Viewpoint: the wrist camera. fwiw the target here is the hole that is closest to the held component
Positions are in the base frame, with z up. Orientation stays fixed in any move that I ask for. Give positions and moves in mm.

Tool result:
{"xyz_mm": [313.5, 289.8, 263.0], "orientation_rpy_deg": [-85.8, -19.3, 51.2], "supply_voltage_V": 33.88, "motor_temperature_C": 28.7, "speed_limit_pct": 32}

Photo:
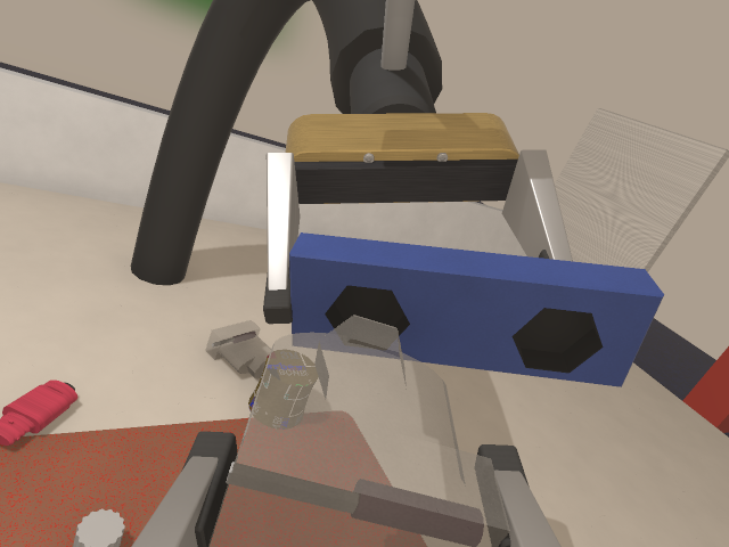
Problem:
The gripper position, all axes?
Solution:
[313.5, 289.8, 263.0]

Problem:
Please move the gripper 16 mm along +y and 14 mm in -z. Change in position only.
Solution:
[0.0, 16.0, -14.0]
